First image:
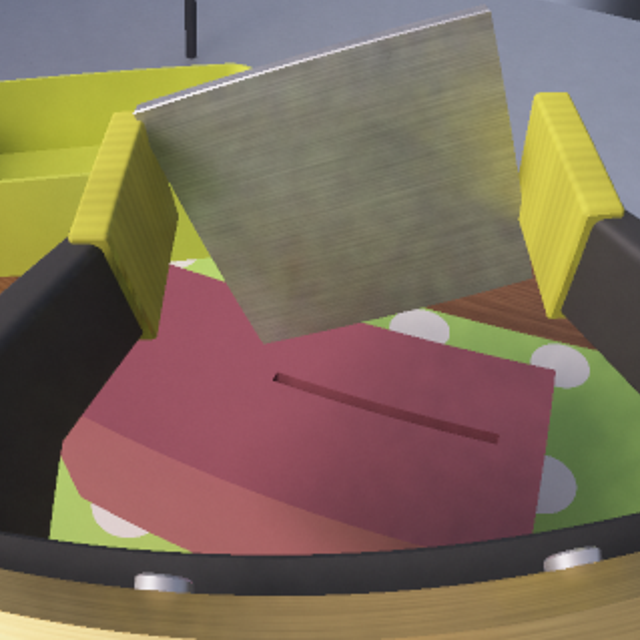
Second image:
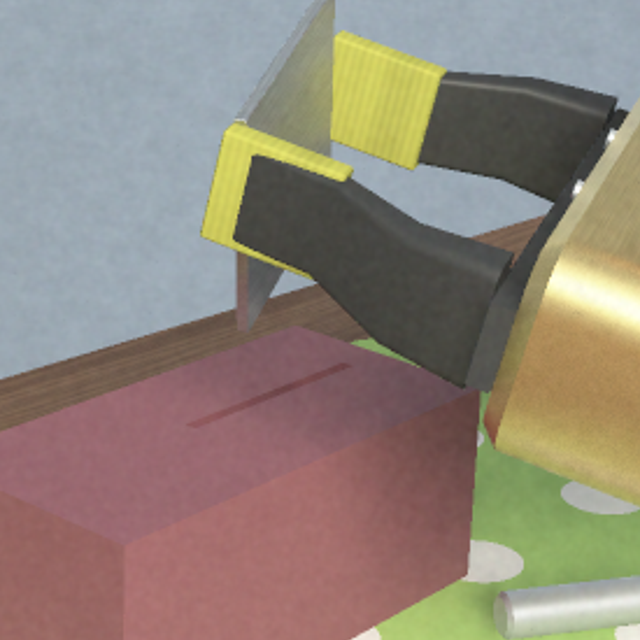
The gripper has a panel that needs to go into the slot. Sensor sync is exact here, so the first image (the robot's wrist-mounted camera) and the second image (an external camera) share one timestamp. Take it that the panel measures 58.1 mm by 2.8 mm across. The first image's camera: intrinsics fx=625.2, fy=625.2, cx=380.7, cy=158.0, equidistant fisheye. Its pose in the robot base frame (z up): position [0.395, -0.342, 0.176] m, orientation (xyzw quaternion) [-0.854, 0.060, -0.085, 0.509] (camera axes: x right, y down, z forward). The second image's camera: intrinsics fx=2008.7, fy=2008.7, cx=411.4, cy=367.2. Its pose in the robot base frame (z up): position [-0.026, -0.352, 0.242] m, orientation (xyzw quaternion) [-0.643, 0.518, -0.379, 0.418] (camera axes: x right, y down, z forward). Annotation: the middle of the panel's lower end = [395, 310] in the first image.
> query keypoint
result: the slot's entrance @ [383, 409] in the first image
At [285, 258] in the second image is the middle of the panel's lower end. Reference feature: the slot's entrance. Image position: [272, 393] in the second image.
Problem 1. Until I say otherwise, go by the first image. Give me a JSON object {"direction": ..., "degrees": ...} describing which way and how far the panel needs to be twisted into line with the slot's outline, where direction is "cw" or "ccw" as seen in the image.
{"direction": "cw", "degrees": 22}

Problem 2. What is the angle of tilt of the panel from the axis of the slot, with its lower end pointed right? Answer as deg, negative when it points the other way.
18

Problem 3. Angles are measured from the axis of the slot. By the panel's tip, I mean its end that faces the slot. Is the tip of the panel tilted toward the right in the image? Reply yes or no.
yes

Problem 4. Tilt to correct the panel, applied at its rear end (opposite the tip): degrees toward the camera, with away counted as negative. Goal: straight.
-10°

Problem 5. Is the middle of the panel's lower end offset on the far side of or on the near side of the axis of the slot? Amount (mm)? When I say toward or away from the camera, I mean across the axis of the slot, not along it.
Near side, 2.6 mm

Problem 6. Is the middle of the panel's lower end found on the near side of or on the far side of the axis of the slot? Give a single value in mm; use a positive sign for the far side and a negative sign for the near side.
-2.6
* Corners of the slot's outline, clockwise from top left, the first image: [277, 371], [499, 434], [497, 444], [271, 380]
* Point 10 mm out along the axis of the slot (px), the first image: [387, 383]
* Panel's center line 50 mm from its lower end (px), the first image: [321, 106]
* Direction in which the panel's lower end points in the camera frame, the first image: [0.25, 0.79, 0.56]
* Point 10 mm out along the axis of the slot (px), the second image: [273, 356]
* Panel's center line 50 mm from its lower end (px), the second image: [286, 84]
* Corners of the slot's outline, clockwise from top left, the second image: [185, 424], [343, 362], [353, 365], [195, 428]
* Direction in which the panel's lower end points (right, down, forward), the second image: [-0.05, 0.74, 0.67]
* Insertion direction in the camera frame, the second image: [-0.05, 0.93, 0.36]
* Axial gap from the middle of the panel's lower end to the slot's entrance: 36.1 mm
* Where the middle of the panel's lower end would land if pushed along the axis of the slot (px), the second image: [280, 396]
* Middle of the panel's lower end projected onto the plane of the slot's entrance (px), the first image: [380, 417]
